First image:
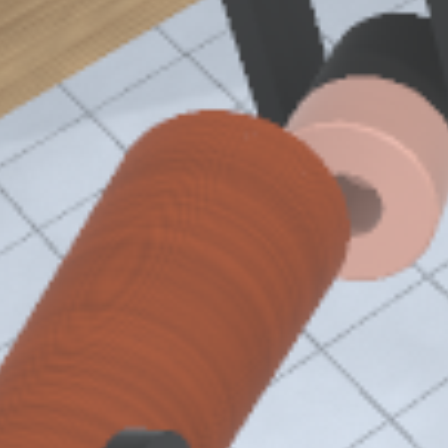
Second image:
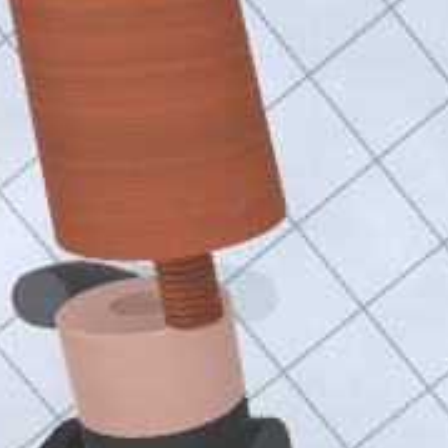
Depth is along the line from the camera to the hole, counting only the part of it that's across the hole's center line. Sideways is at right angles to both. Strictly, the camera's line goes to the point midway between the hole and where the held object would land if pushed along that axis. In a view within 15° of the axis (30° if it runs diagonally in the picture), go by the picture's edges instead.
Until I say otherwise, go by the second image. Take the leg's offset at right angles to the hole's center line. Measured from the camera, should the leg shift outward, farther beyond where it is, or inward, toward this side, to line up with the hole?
Outward

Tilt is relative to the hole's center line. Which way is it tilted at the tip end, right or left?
right

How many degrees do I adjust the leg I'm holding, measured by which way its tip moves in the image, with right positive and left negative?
-2°

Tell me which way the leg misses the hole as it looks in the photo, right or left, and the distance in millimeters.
Right, 5 millimeters
